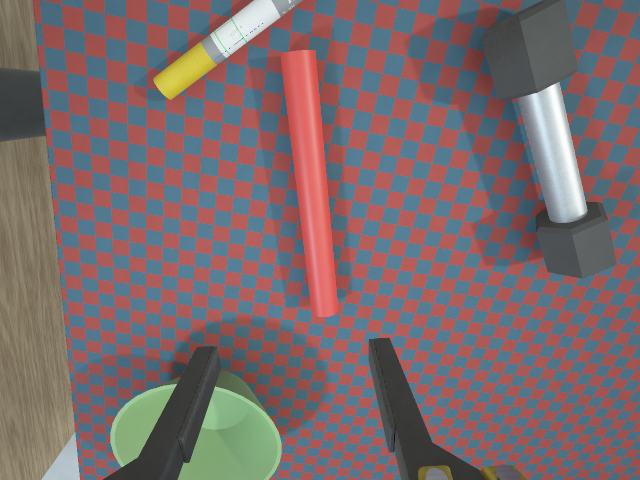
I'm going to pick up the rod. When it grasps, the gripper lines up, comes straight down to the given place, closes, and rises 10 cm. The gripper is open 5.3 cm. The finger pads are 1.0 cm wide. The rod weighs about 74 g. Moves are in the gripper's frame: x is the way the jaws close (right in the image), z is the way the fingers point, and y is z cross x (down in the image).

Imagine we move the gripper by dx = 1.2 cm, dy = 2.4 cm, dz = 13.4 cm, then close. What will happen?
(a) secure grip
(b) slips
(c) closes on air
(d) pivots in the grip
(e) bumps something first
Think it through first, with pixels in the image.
Open fingertips: (285, 258) and (356, 255)
Their height above the table: 3.4 cm
Way in: clear.
Between the pads: nothing. They close 1.1 cm short of it.
Answer: c

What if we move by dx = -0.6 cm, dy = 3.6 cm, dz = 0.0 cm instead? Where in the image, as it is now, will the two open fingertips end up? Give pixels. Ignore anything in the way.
(216, 430) and (350, 423)

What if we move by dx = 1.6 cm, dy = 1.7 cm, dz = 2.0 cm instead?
(273, 354) and (397, 348)
